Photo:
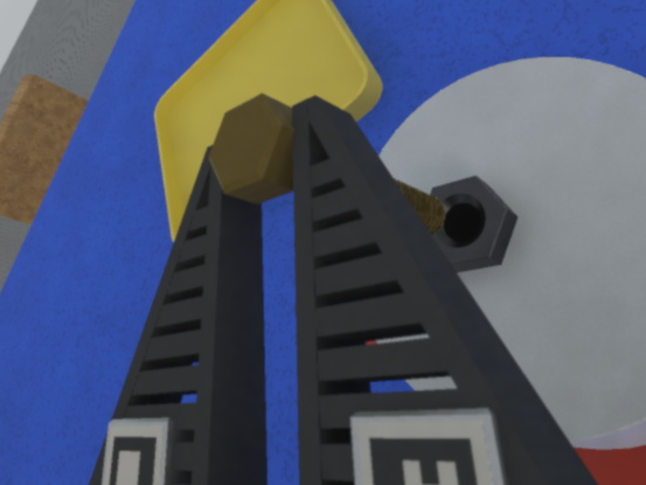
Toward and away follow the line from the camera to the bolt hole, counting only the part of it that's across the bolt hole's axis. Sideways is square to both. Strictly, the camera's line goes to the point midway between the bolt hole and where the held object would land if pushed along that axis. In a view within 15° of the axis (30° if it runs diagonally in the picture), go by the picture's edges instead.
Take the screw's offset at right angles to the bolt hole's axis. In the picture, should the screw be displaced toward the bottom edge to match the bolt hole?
No
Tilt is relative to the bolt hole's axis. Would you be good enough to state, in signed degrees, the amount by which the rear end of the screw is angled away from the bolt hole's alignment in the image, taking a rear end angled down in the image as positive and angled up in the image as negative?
+5°
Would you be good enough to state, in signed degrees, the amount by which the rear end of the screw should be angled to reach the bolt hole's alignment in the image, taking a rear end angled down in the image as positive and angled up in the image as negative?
-5°
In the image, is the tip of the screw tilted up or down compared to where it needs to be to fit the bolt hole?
up
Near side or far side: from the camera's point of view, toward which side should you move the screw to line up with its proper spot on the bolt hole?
Far side
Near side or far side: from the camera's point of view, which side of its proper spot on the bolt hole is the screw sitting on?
Near side
